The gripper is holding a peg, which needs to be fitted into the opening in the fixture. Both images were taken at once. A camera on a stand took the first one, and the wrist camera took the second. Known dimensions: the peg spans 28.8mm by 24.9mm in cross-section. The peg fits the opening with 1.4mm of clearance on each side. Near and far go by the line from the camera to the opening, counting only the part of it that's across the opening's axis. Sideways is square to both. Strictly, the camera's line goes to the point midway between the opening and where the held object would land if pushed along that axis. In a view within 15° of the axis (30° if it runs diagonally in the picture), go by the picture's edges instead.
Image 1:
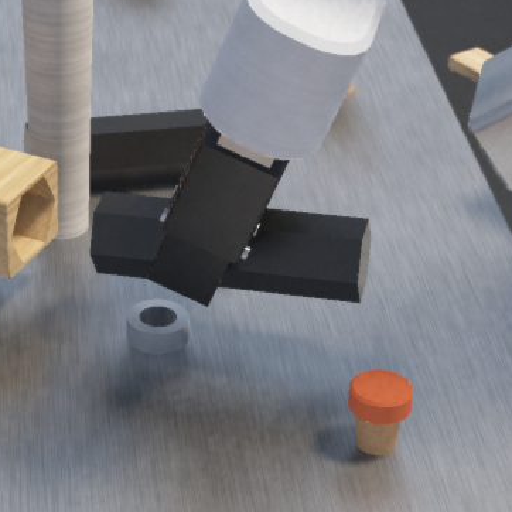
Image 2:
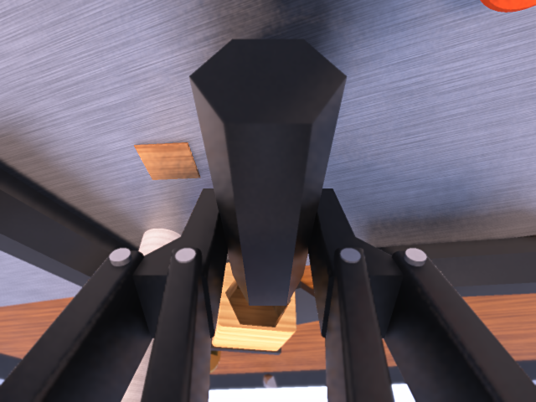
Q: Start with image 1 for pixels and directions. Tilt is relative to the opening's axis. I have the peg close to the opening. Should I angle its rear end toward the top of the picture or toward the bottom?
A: Bottom
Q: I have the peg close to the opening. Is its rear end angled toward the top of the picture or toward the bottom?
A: Top
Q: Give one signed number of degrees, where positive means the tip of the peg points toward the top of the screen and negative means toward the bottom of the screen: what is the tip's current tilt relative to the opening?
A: -9
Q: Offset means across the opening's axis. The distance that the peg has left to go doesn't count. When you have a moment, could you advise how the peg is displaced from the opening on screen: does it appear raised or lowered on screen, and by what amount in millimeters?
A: Raised, 1.9 mm
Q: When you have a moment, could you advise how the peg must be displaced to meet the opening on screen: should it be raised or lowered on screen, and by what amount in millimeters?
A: Lowered, 1.9 mm
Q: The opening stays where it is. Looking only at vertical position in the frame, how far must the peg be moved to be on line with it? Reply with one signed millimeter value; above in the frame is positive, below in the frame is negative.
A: -1.9 mm
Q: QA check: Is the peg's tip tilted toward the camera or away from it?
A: The tip is tilted 9° toward the camera.
